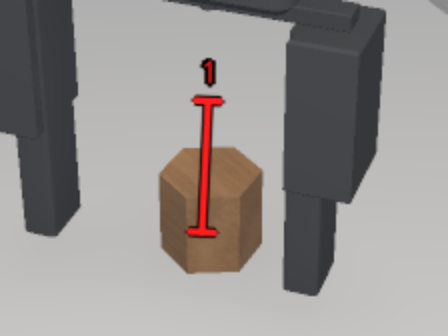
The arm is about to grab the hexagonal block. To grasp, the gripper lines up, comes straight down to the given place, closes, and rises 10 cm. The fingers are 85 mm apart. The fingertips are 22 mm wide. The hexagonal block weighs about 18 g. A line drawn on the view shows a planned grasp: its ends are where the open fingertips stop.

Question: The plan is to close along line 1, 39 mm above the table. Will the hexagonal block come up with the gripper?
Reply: No.
